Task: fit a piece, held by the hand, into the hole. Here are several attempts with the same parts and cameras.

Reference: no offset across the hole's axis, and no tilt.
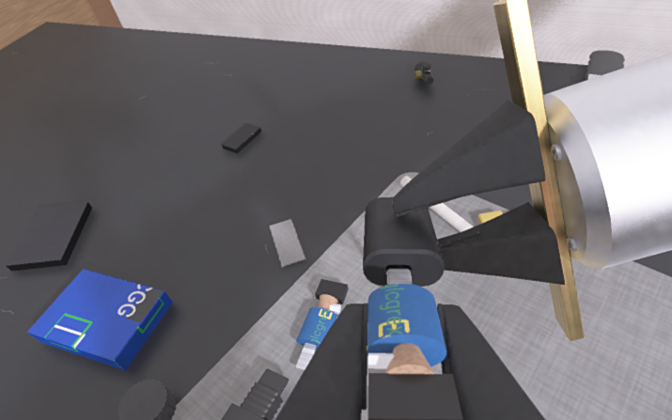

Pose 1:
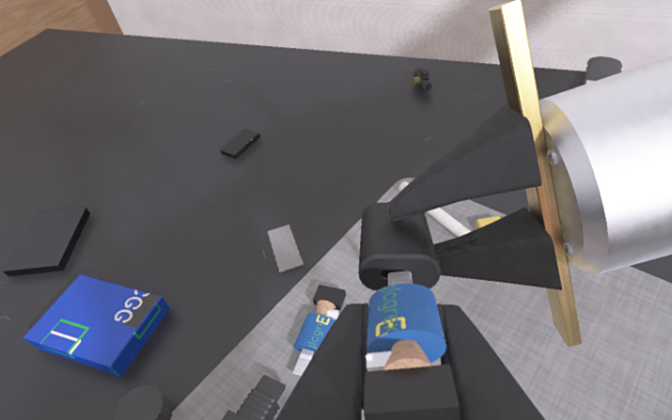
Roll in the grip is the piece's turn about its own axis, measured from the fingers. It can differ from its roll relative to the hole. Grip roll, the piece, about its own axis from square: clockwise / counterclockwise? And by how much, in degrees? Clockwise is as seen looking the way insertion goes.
counterclockwise, 8°

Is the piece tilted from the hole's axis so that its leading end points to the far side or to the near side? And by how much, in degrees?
far side, 2°

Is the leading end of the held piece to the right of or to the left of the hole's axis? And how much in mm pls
right, 1.6 mm

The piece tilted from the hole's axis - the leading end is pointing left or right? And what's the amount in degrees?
right, 1°

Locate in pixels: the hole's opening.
[394, 274]

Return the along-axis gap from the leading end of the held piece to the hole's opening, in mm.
0.2 mm

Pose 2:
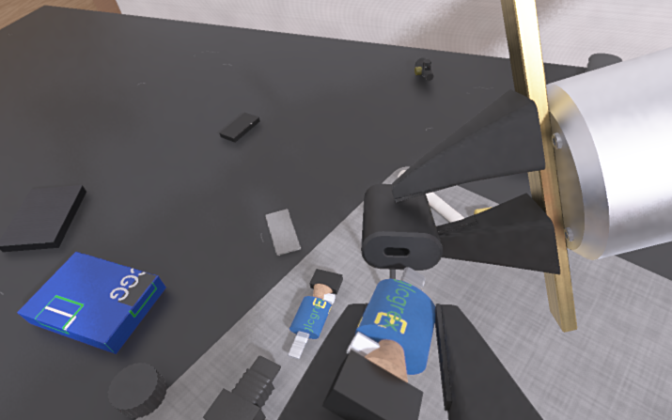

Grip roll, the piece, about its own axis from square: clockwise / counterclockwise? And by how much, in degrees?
clockwise, 27°

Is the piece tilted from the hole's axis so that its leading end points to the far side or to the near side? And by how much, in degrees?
far side, 3°

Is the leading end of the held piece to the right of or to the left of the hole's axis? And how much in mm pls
right, 4.7 mm

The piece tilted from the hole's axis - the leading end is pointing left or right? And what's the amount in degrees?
right, 13°

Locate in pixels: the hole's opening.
[396, 252]

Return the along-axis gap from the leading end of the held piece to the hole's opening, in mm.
4.6 mm

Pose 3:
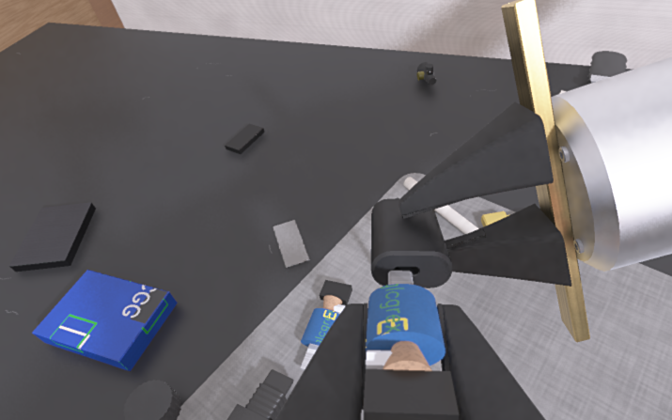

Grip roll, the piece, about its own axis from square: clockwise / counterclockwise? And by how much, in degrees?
0°

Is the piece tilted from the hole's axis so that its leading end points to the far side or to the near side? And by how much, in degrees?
far side, 2°

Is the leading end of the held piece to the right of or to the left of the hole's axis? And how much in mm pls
left, 2.0 mm

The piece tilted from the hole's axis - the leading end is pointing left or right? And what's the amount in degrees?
right, 1°

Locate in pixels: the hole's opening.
[406, 271]

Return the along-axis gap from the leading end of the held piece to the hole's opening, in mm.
1.7 mm
